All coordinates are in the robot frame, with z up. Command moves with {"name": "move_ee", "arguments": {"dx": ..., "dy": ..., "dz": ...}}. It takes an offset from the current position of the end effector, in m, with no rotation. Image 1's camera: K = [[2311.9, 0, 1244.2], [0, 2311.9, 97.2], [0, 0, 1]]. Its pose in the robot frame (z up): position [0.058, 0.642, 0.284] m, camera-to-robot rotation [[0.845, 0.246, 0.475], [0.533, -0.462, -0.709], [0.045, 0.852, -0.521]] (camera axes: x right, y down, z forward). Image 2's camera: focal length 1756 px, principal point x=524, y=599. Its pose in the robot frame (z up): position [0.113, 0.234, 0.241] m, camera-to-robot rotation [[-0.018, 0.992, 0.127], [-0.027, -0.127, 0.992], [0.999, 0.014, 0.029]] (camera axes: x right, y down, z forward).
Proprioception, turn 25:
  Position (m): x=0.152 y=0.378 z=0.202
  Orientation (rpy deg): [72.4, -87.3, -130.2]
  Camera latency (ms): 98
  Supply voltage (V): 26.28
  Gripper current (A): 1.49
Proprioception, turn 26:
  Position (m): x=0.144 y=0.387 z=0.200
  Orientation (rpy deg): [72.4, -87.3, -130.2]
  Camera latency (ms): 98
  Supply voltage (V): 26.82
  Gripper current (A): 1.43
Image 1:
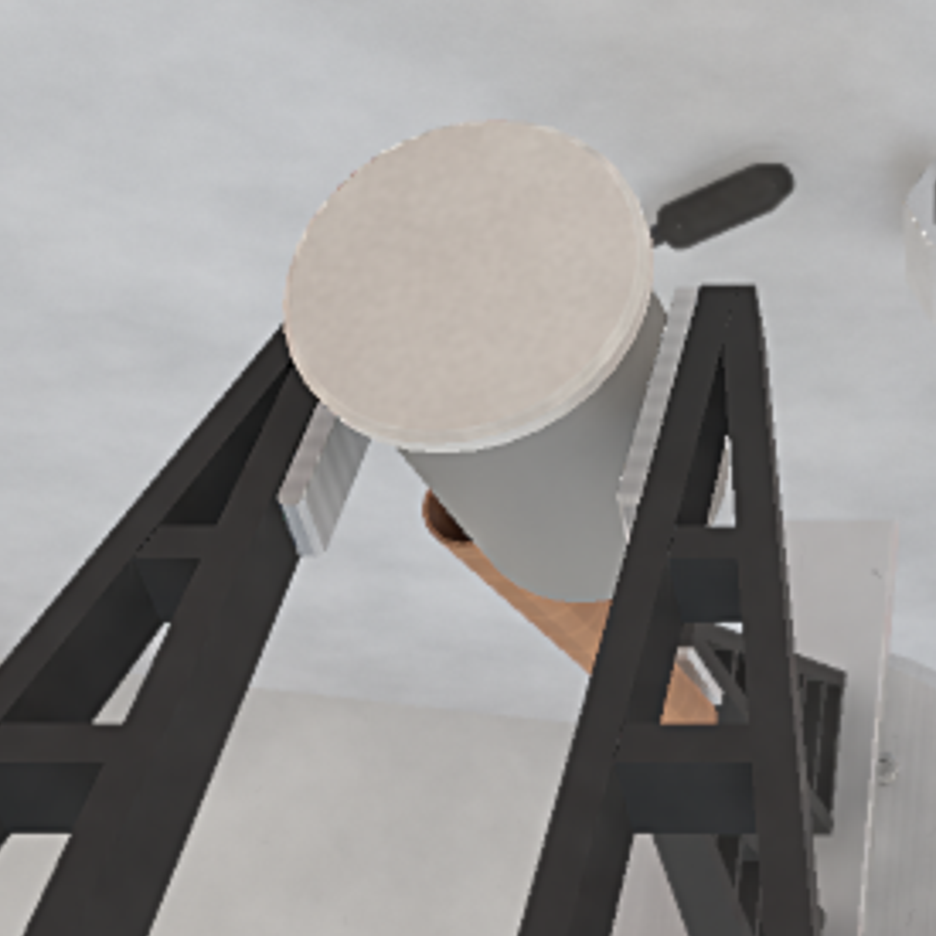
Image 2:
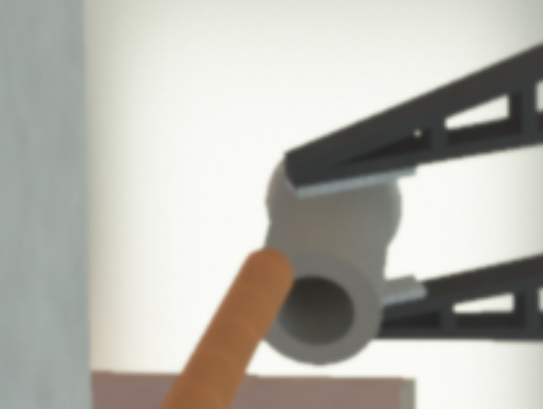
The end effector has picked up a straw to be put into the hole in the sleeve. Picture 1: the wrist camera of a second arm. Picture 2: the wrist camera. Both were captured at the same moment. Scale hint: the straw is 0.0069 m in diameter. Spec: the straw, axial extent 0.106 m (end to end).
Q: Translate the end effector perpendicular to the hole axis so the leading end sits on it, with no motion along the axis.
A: {"name": "move_ee", "arguments": {"dx": 0.012, "dy": 0.008, "dz": 0.004}}
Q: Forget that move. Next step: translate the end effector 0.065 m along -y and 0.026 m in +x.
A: {"name": "move_ee", "arguments": {"dx": 0.026, "dy": -0.065, "dz": 0.000}}
